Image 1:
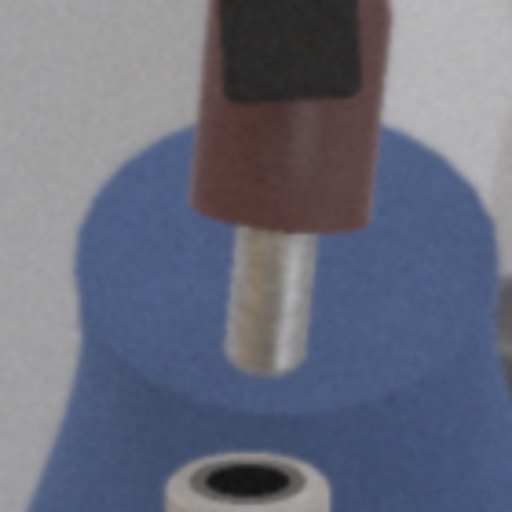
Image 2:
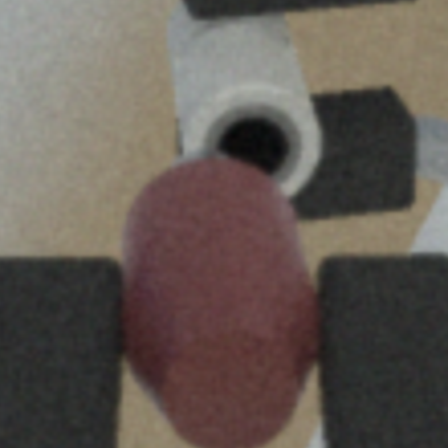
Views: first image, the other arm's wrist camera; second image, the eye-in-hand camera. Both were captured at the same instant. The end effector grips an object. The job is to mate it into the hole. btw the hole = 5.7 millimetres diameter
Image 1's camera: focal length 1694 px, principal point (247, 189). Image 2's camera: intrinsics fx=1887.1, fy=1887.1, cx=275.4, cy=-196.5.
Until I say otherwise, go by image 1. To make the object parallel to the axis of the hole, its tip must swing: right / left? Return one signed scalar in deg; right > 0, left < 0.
6
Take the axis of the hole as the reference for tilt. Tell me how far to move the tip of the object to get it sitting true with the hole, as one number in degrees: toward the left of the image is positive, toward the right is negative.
-6°
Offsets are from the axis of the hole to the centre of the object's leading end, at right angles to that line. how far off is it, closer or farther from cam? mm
farther, 4 mm
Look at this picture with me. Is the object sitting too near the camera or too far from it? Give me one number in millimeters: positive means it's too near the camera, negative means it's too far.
-4 mm
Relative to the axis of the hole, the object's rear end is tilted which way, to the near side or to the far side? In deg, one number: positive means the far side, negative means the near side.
1
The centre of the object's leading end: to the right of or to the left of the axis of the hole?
Right
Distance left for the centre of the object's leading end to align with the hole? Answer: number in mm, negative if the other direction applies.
1
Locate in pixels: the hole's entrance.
(247, 481)
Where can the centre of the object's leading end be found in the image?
(263, 367)
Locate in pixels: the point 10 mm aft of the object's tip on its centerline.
(277, 226)
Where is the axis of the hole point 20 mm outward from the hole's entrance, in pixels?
(247, 189)
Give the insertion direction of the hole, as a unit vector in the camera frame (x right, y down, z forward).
[0.00, 0.97, 0.22]
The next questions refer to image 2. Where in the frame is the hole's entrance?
(252, 148)
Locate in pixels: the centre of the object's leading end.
(201, 179)
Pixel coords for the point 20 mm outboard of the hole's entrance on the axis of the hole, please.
(282, 285)
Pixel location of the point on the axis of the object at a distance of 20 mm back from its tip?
(218, 300)
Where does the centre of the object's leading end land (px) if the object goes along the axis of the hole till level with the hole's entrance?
(195, 139)
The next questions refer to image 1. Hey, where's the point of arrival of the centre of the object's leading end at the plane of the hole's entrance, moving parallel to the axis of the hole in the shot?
(262, 456)
